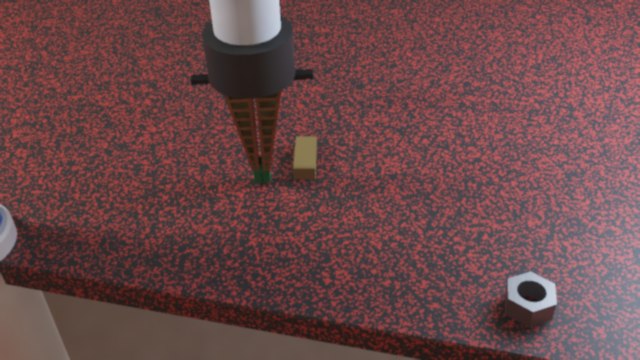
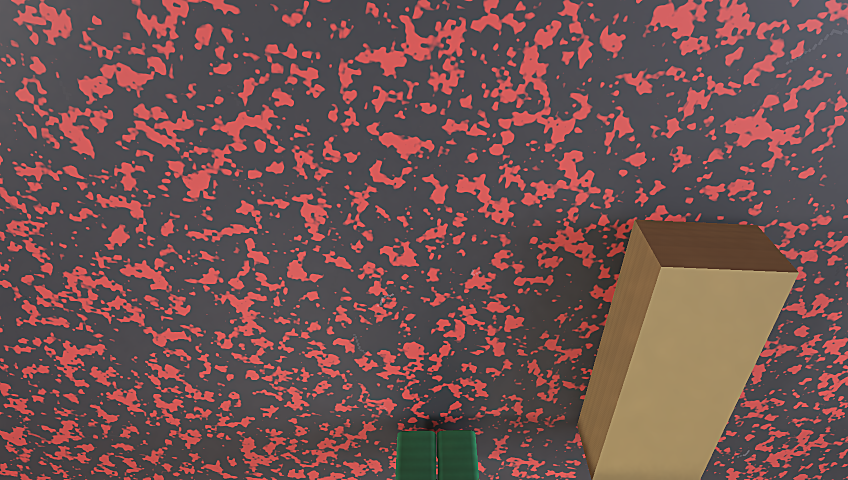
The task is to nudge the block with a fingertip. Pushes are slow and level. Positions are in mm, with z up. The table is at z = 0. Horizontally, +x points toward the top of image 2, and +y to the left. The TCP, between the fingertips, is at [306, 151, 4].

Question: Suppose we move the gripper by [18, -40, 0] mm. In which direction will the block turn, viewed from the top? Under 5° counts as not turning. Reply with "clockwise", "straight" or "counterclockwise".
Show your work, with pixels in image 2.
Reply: The push goes from [436, 448] to [631, 392].
In image 2, it goes mostly right.
The center of mass is at [668, 362]. Projected to the push's height, it's at [663, 351].
The push's line passes below the center of mass.
Pushing right, below the center of mass, turns it counterclockwise.
Answer: counterclockwise

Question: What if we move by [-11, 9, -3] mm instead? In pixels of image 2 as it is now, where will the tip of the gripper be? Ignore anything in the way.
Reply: [398, 466]
